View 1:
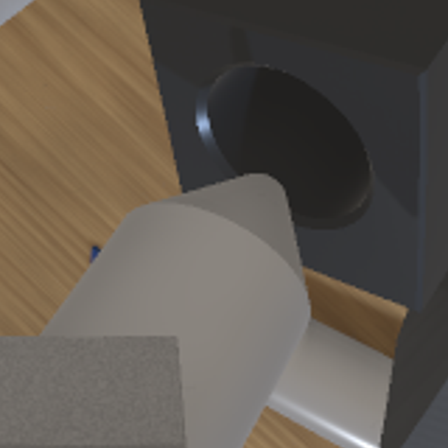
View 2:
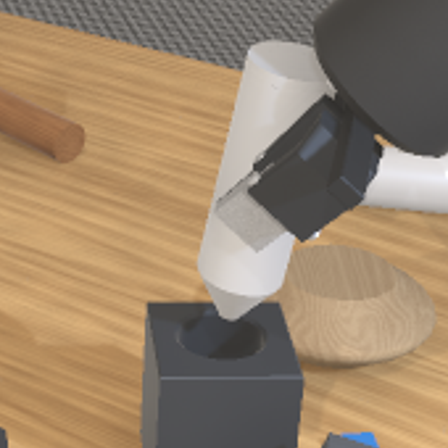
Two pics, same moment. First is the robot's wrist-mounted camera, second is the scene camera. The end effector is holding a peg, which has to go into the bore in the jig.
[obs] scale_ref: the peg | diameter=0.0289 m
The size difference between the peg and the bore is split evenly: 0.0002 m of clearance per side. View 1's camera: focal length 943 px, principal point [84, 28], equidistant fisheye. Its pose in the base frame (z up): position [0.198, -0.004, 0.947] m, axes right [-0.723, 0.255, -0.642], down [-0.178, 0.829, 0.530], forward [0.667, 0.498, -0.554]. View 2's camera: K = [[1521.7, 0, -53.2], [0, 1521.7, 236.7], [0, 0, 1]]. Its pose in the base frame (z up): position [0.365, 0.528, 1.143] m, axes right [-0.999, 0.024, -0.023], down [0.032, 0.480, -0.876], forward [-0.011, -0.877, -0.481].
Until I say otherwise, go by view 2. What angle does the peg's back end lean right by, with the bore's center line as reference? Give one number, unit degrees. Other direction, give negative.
8

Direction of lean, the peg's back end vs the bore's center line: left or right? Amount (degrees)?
Right, 8°

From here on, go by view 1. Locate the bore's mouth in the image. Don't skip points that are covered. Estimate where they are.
[281, 150]

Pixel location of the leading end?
[264, 189]

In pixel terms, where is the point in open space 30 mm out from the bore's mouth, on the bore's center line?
[162, 285]

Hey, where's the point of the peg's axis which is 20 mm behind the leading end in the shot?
[202, 293]

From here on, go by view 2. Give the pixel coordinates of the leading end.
[228, 314]

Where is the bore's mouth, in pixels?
[220, 334]

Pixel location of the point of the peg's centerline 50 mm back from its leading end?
[261, 187]

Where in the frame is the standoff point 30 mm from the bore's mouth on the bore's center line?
[226, 258]

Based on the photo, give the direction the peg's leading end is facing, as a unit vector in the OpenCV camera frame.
[-0.12, 0.85, 0.52]

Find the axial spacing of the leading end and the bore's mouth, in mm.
8.0 mm

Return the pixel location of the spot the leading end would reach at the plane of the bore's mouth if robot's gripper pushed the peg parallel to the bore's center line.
[227, 334]

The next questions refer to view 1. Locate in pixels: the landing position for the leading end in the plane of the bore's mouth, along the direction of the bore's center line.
[293, 155]

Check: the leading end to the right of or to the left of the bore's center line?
Right

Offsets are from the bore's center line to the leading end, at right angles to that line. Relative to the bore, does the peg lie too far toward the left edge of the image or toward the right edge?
It lies too far toward the right edge.
